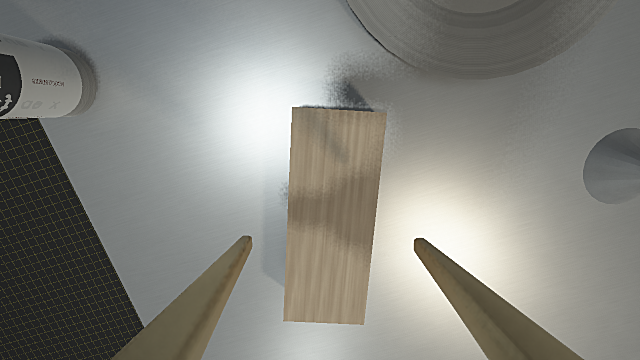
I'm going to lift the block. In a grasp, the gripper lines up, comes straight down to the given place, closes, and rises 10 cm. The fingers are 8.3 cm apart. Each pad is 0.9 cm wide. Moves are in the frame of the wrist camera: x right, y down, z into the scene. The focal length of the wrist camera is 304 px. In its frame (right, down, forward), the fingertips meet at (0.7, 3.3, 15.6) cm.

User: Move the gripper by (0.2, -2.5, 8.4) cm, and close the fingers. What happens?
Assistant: It's held firmly, and lifts cleanly.

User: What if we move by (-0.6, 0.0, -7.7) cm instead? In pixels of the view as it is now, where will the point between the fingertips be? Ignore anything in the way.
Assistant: (323, 303)

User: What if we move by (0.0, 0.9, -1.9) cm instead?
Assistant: (335, 271)

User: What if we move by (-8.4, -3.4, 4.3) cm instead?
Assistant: (203, 177)

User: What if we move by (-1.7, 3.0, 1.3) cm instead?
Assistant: (302, 292)

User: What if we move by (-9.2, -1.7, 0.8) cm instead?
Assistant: (162, 207)

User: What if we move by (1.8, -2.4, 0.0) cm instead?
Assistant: (368, 196)

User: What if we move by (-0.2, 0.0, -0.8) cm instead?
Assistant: (329, 246)

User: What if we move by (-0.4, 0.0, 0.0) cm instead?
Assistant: (325, 243)
